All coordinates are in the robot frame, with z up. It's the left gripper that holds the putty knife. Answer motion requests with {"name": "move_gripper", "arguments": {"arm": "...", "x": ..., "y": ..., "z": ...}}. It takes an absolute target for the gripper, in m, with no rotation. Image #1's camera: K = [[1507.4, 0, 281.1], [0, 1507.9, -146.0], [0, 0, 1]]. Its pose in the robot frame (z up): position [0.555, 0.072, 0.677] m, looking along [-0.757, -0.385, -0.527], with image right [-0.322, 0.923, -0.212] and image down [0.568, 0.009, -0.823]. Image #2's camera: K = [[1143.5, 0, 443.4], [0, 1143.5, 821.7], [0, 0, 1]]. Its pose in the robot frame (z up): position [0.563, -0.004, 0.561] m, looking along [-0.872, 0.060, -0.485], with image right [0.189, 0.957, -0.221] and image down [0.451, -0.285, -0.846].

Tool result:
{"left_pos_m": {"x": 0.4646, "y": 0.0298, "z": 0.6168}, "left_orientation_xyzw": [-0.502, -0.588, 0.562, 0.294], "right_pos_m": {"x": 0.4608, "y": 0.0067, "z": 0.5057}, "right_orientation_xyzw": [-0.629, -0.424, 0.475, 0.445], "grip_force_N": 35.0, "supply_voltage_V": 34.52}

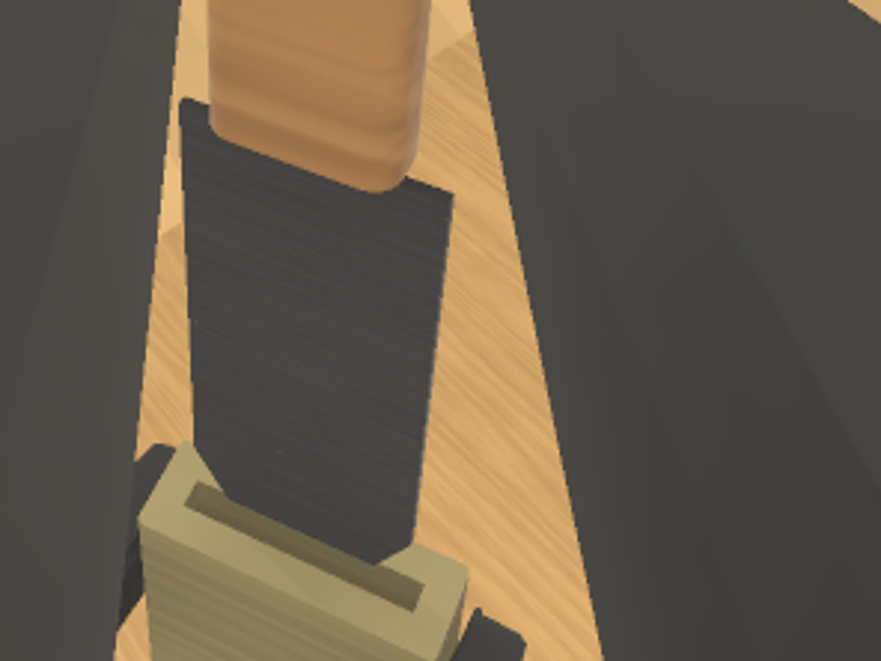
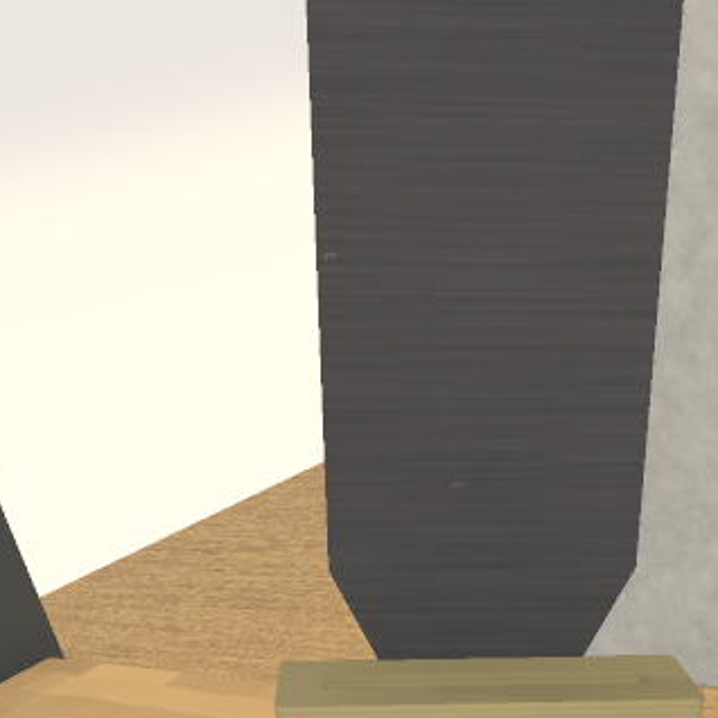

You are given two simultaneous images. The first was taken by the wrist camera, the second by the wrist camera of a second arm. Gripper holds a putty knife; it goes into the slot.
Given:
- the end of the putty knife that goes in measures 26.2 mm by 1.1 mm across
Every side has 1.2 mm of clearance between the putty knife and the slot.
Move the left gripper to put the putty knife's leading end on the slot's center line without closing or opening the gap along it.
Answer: {"name": "move_gripper", "arguments": {"arm": "left", "x": 0.4652, "y": 0.0301, "z": 0.6167}}

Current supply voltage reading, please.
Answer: 34.52 V
